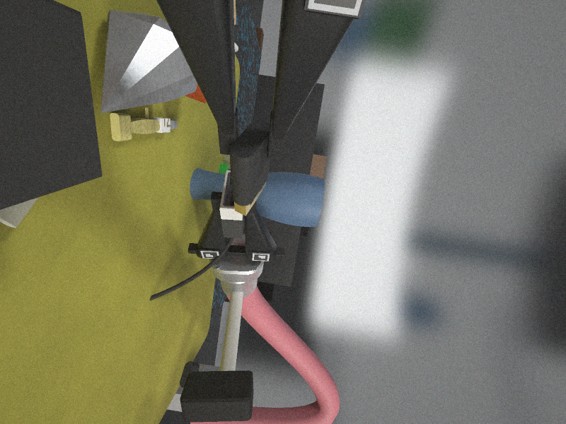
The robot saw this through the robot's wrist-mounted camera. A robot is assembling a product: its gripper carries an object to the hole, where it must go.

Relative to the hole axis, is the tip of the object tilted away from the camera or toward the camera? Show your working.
If it were straight, the object would be seen about 38° from end-on
It's seen about 34° from end-on
Its tail end leans 38 - 34 = 4° toward the camera, so its tip points away from the camera
=> Away

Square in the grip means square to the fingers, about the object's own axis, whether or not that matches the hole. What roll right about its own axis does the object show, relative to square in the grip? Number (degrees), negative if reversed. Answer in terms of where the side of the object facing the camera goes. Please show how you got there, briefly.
Across its tip, its midline runs from (245, 195) to (256, 200)
Square in the fingers, that would run from (244, 197) to (257, 198)
So it's rolled about 25° left
=> -25

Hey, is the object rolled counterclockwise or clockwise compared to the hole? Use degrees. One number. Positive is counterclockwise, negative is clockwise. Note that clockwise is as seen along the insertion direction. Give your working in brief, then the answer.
Across its tip, its midline runs from (245, 195) to (256, 200)
Matched to the hole, that would run from (244, 197) to (257, 198)
So it's rolled about 25° clockwise
=> -25

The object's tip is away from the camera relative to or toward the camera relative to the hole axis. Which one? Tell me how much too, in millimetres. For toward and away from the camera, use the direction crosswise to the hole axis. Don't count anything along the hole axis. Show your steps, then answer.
Tip at (250, 197), hole at (233, 188)
Gap along the axis ≈ 2.6 mm
Pushed straight in, it lands at (250, 200)
Its miss has a component of 11.5 px toward the camera
Scale that way ≈ 1.21 px/mm
Offset = 11.5 / 1.21 = 9.5 mm
=> 9.5 mm toward

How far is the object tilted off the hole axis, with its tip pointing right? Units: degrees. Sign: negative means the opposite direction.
0

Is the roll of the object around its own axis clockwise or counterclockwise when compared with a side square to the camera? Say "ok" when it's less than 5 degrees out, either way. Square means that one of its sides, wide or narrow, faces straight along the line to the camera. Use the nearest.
Clockwise

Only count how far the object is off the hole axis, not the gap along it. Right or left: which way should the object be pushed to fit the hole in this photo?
It should be pushed to the left.

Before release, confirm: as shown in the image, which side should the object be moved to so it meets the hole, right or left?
Left
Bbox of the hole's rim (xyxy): [224, 172, 241, 206]
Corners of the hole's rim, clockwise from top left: (229, 172), (241, 173), (238, 206), (224, 205)
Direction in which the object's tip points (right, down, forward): [-0.12, 0.50, 0.86]
